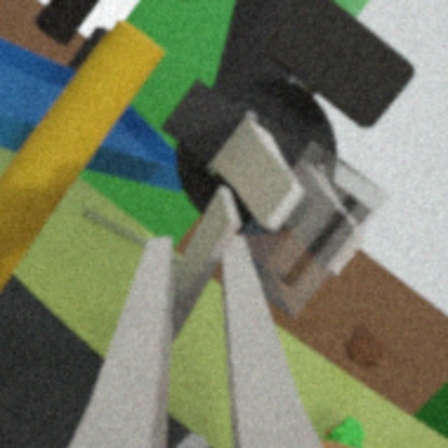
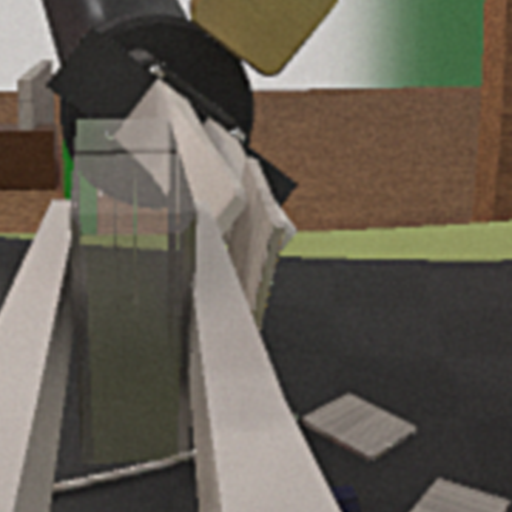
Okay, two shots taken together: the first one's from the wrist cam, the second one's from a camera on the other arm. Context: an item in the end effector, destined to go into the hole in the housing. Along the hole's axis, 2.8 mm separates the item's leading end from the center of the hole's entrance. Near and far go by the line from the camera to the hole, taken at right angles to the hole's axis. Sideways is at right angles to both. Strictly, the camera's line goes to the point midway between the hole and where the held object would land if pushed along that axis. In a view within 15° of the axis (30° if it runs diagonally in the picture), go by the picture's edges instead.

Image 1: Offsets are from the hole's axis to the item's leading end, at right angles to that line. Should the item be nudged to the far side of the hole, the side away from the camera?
Yes
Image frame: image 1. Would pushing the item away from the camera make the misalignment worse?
No
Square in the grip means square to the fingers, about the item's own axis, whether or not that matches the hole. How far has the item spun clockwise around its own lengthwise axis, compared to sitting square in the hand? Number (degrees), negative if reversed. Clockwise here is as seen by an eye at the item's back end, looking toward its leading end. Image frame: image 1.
+29.7
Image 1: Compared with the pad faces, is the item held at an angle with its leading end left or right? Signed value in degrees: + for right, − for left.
-0.8
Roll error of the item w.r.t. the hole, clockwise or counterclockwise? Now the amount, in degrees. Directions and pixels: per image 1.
counterclockwise, 8.6°
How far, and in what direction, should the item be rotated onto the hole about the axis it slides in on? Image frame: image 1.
8.6 degrees clockwise
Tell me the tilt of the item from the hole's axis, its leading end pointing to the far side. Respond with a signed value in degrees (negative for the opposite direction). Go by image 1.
+2.4
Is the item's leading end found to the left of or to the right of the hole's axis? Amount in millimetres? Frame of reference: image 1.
left, 23.1 mm
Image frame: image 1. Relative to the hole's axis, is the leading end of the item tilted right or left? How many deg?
right, 1.1°
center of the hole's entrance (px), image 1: (320, 242)
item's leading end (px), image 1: (197, 236)
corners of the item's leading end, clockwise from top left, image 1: (220, 185), (229, 190), (176, 286), (167, 282)
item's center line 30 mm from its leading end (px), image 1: (199, 281)
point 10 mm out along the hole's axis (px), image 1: (331, 255)
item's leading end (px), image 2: (263, 289)
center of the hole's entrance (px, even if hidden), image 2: (124, 227)
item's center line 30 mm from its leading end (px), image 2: (241, 216)
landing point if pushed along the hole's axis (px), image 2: (267, 298)
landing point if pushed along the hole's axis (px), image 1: (197, 233)
